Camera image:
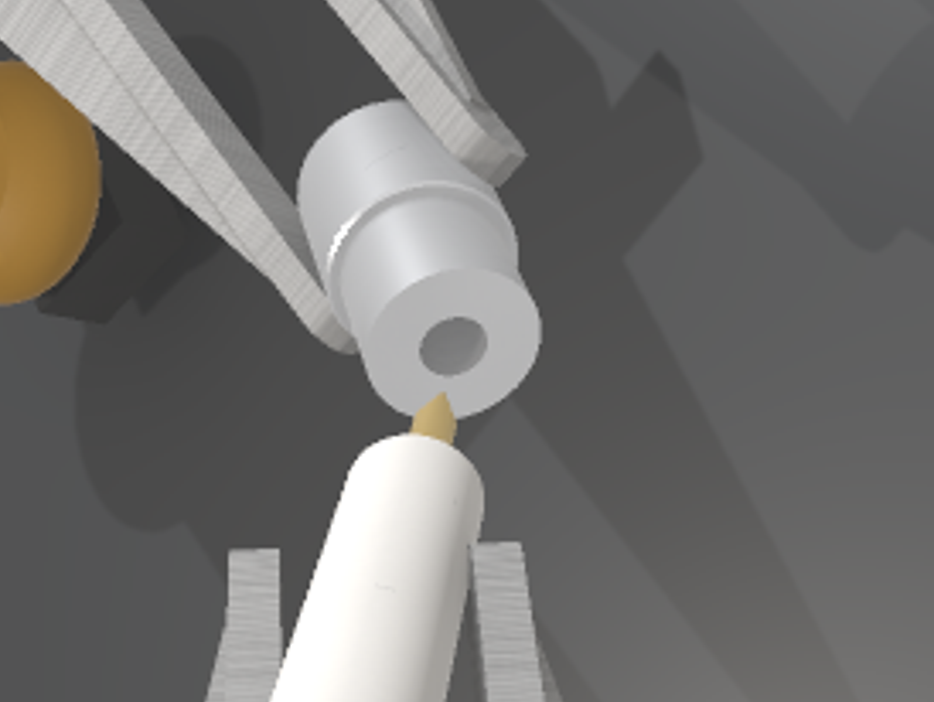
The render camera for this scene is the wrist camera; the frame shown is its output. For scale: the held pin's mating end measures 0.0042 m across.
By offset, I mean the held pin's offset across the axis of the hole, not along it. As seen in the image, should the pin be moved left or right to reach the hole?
Right
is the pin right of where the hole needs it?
no
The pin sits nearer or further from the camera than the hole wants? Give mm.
Further, 1.7 mm.
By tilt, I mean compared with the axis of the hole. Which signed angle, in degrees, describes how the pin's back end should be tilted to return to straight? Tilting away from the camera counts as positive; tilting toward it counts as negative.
+16.6°
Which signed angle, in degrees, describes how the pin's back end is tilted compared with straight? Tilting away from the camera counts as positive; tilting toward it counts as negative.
-16.6°
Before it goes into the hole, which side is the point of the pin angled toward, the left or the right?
It's angled toward the right.
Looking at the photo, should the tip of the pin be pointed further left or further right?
It should be pointed further left.
